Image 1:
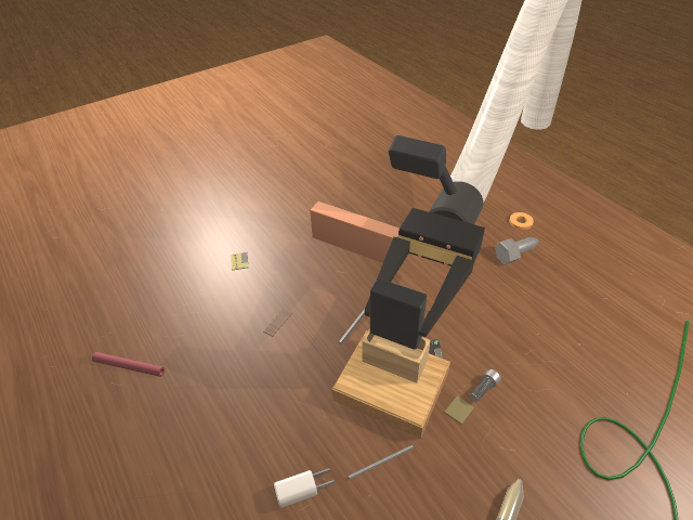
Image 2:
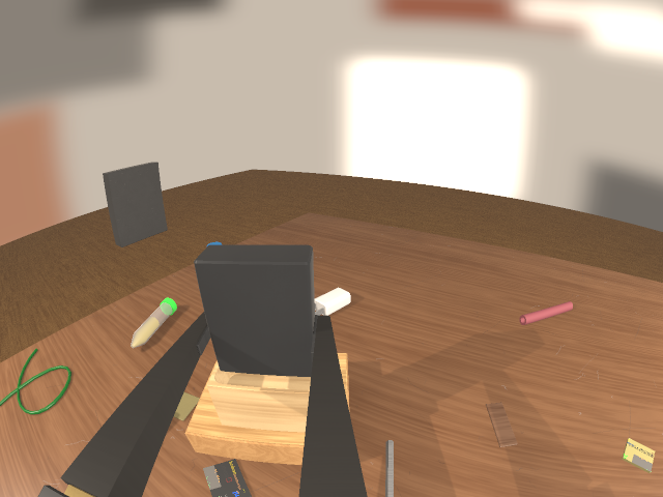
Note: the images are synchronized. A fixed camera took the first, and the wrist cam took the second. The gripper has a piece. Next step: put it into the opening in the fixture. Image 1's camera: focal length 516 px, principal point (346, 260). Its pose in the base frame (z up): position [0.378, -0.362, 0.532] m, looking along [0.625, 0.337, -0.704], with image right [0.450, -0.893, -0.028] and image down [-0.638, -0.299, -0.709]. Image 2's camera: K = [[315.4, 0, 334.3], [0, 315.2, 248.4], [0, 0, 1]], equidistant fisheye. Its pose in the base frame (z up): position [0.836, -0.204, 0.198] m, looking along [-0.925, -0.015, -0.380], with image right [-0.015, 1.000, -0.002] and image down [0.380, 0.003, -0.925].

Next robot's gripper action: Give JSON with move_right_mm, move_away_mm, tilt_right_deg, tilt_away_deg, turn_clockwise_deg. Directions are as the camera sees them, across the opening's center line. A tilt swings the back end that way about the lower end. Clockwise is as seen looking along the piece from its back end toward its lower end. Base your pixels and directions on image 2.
{"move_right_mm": -1.1, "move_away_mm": 2.2, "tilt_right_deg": 0, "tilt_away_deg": 0, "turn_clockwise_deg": 0}
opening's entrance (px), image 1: (396, 340)
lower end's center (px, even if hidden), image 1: (395, 334)
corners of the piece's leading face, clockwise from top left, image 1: (377, 320), (421, 336), (415, 349), (370, 333)
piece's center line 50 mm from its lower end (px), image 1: (397, 305)
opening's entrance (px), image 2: (267, 370)
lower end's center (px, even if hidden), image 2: (268, 363)
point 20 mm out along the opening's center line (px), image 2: (263, 344)
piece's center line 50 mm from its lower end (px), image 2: (257, 288)
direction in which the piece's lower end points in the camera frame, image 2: [0.00, 0.92, 0.39]
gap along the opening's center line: 7.5 mm
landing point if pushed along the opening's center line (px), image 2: (270, 372)
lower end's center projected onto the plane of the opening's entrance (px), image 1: (395, 338)
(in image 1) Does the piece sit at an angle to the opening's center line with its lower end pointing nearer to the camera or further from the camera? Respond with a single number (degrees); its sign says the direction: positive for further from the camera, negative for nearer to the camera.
-0.5
